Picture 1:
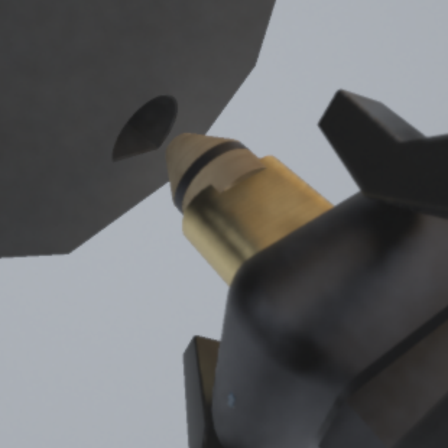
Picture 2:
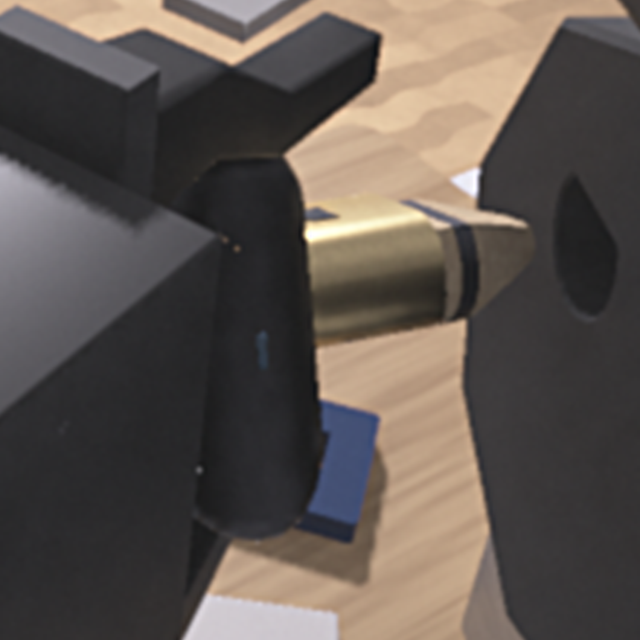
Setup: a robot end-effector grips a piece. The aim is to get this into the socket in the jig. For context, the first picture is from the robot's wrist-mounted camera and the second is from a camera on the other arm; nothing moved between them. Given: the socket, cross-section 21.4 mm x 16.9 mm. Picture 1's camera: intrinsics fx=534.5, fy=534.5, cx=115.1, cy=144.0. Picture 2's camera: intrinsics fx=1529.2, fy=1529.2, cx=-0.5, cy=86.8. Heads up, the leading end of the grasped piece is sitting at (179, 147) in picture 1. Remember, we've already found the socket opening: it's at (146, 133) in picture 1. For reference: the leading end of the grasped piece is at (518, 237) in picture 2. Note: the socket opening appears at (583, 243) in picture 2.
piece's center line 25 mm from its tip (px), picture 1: (249, 215)
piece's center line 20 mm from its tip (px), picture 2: (394, 258)
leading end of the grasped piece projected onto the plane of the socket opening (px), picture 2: (574, 237)
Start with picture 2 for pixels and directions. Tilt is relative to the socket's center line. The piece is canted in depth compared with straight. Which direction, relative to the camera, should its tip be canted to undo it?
Toward the camera
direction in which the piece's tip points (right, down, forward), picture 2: [0.97, -0.14, 0.21]
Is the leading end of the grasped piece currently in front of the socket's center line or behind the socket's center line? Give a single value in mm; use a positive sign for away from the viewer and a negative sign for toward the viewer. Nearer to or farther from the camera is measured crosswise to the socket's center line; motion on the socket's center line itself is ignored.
+3.0
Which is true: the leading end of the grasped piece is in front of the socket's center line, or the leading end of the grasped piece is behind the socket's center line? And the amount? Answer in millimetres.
3.0 mm behind
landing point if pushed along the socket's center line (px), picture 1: (154, 127)
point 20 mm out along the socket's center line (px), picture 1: (207, 182)
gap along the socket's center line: 8.5 mm
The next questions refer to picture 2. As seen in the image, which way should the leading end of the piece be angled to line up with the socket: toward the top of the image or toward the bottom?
bottom
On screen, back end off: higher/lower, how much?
Lower, 9.6°
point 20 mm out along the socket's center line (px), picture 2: (448, 242)
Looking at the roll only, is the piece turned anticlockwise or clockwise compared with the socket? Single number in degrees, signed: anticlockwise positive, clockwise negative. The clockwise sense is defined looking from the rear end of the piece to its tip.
+25.5
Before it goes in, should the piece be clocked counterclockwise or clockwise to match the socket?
clockwise
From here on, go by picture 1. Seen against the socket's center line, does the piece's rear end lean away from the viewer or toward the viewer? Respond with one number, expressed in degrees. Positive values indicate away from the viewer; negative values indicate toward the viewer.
-12.2
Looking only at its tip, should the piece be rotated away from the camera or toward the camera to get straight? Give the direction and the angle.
Toward the camera, 12.2°
